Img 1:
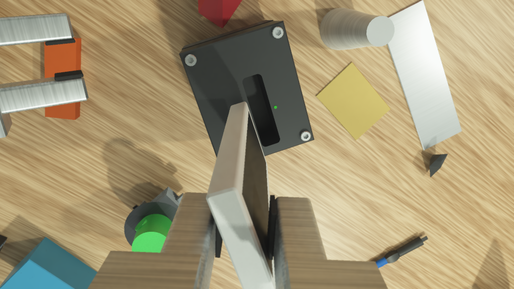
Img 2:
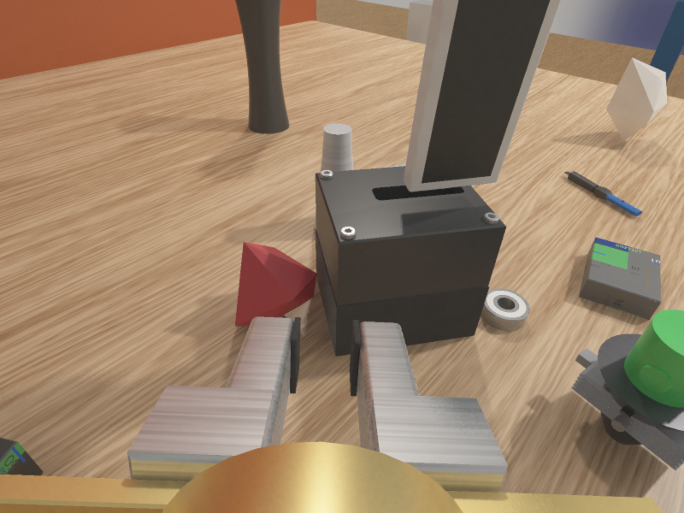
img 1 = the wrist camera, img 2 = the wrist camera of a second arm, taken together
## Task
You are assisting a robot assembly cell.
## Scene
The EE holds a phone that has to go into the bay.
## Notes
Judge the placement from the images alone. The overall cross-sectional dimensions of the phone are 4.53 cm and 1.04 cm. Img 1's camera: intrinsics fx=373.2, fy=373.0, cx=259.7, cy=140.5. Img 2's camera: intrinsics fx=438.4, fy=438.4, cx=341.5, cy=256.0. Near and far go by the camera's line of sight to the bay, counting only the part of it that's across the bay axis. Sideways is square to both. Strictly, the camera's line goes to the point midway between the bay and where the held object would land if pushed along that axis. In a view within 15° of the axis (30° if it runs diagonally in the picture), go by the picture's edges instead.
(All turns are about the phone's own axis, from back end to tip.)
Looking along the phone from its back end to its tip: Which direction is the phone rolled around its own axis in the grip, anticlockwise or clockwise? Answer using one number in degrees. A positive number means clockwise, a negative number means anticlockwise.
-21
